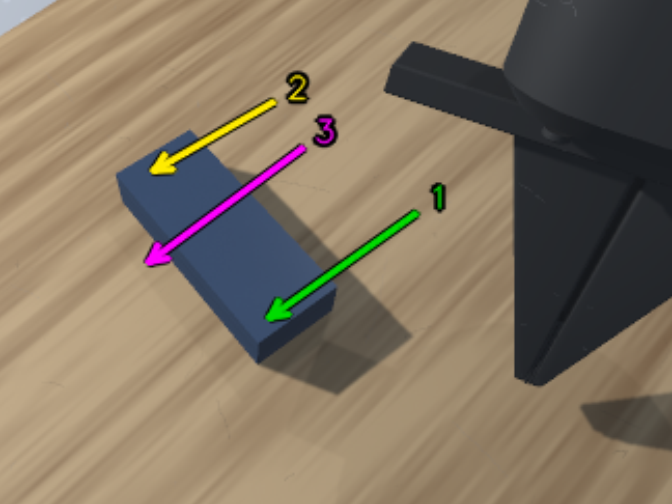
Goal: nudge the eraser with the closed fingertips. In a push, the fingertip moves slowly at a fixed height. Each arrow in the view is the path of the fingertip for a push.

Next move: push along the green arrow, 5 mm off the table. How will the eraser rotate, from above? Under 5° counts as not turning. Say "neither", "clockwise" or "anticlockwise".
clockwise
